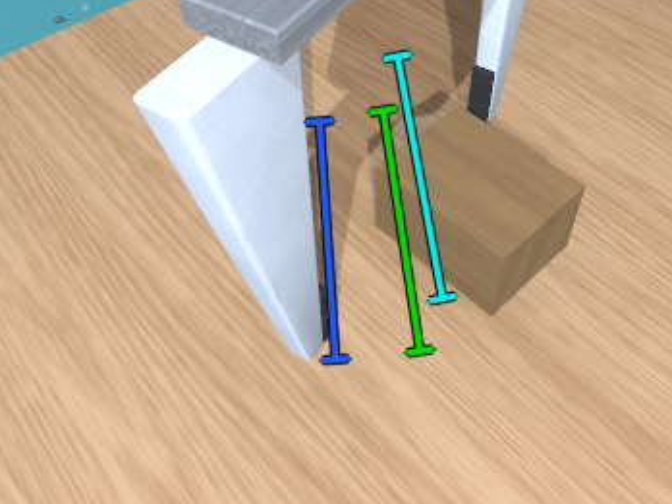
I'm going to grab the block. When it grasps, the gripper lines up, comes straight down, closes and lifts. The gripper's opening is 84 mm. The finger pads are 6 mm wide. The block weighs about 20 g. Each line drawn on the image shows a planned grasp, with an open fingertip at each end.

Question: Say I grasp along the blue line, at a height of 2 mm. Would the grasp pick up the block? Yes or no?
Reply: No
